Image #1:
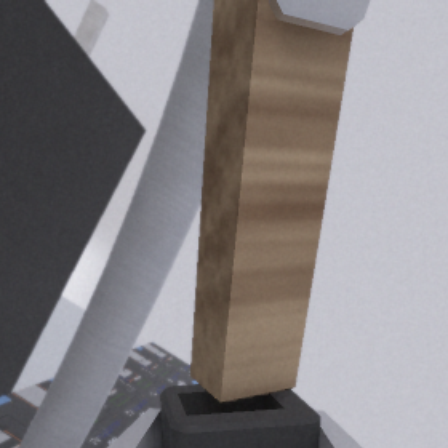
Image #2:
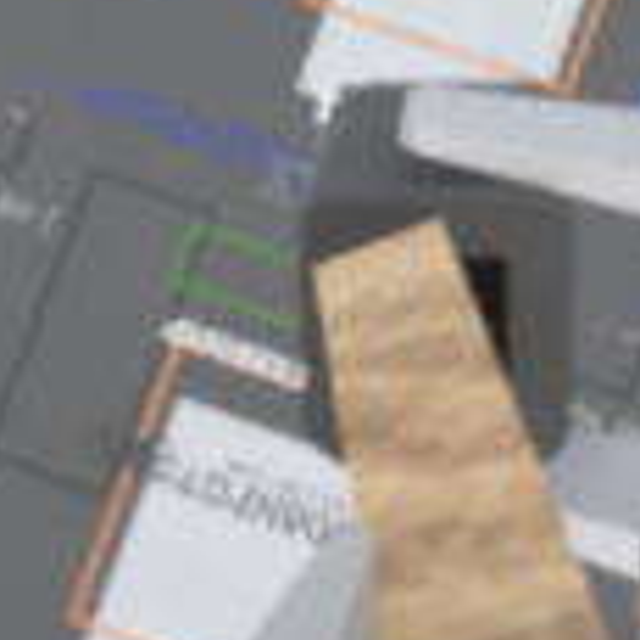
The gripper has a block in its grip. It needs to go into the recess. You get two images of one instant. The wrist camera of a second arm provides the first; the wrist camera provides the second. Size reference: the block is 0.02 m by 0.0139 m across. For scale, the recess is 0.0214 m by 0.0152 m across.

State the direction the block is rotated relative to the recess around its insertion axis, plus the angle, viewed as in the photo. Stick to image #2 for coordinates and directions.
counterclockwise, 19°
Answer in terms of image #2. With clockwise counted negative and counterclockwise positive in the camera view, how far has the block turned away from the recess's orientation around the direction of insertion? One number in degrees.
+19°
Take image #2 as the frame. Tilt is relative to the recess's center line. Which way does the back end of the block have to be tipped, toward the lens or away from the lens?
Away from the lens
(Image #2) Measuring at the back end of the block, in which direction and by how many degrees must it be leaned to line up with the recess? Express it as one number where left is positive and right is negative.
+9°
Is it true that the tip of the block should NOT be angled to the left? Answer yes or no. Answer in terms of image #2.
yes
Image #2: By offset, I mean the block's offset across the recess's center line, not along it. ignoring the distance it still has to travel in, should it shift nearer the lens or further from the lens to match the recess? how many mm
further from the lens, 3 mm
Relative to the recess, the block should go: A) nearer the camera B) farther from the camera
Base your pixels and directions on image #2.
B
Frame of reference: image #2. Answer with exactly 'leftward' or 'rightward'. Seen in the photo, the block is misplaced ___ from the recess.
leftward
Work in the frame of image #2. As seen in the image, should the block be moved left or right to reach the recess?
Right
